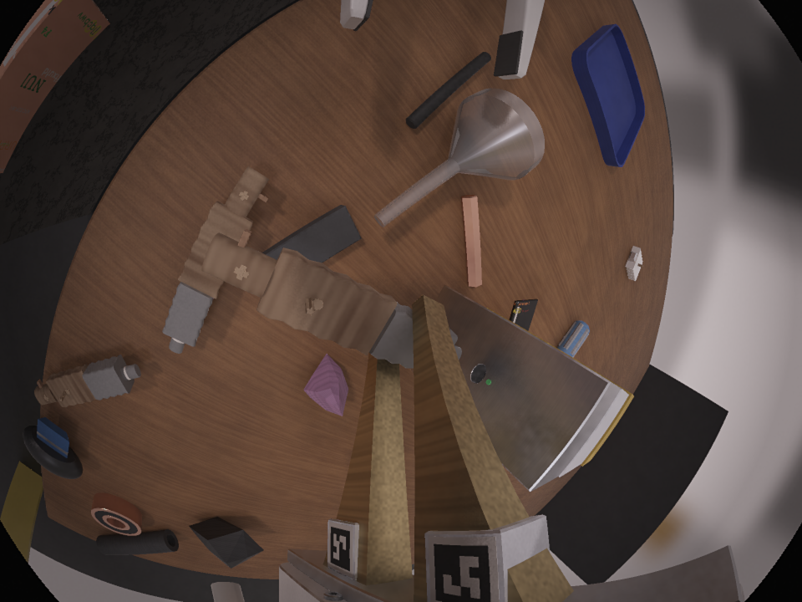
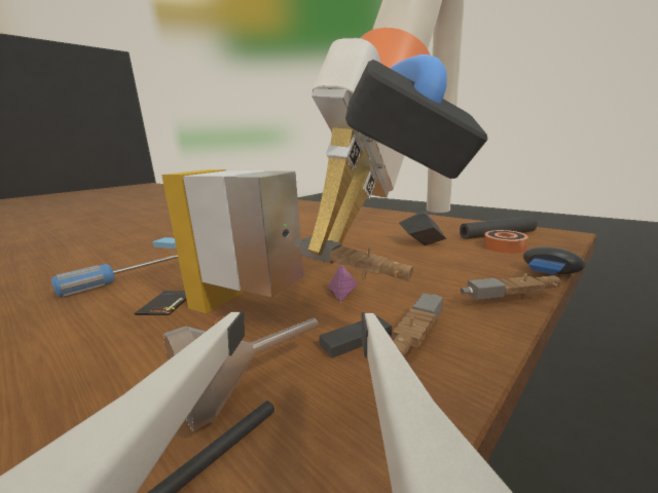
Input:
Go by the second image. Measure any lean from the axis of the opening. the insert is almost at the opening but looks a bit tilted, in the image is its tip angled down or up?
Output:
its tip is angled up.

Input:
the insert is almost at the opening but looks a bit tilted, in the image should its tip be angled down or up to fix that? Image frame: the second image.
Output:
its tip should be angled down.

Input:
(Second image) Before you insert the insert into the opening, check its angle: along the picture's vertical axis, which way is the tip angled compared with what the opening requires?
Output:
Up

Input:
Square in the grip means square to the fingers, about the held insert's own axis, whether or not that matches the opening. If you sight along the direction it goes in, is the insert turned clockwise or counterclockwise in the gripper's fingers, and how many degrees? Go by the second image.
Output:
Counterclockwise, 31.2 degrees

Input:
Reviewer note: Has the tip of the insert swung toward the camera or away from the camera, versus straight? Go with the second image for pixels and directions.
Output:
The tip has swung 3.3° toward the camera.

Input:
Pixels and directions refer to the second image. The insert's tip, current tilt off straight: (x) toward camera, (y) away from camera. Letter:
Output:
x

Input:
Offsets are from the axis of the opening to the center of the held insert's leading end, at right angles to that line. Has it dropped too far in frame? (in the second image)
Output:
Yes

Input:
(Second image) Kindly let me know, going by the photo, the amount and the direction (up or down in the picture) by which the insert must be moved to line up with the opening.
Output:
Up, 5.6 mm

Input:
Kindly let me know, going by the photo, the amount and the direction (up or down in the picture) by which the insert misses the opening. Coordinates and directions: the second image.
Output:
Down, 5.6 mm
